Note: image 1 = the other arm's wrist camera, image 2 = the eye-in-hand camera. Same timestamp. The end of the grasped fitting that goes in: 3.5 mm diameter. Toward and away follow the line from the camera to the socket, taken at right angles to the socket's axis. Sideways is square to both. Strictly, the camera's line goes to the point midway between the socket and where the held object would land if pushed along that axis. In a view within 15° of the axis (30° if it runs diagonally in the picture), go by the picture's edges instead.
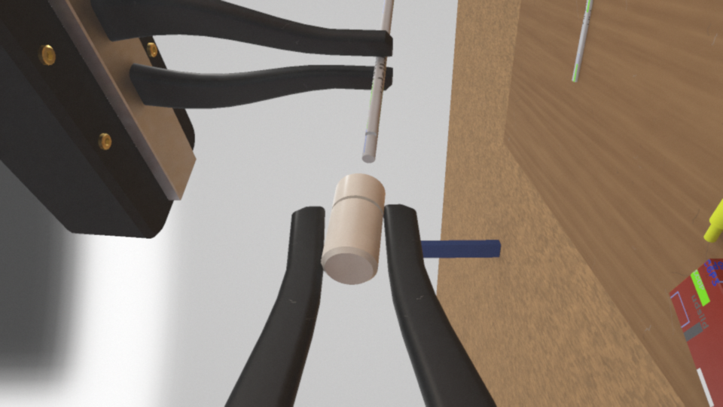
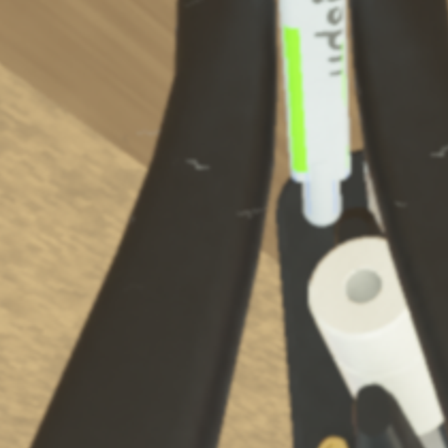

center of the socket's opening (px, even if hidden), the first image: [360, 191]
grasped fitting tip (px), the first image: [368, 159]
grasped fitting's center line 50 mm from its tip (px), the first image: [384, 35]
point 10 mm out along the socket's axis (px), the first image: [364, 165]
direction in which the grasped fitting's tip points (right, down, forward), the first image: [-0.11, 0.82, -0.57]
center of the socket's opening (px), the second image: [362, 285]
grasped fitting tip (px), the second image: [322, 210]
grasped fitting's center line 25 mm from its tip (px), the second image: [314, 41]
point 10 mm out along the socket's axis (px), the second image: [340, 234]
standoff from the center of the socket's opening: 13.7 mm
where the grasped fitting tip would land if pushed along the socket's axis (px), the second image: [353, 282]
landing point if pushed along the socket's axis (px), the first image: [363, 194]
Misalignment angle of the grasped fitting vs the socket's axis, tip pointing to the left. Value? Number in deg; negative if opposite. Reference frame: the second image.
12
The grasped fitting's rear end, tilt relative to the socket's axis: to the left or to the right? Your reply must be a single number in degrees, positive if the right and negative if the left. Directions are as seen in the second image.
12
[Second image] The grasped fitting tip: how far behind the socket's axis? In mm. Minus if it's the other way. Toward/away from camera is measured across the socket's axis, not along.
0.8
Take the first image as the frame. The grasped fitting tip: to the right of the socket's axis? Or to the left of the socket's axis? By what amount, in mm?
right, 0.7 mm
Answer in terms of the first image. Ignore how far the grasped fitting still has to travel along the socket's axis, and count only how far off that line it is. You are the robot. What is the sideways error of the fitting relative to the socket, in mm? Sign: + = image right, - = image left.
+0.7 mm
